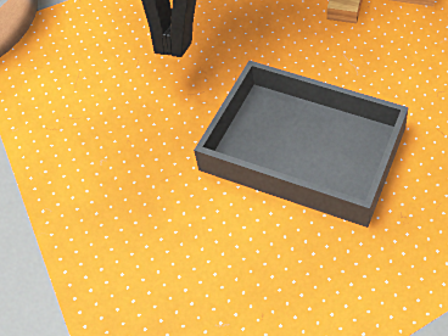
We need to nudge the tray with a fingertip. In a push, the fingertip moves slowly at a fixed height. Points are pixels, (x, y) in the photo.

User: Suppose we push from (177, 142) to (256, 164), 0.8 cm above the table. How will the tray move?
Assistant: It slides, and turns counterclockwise by about 15° (seen from above).
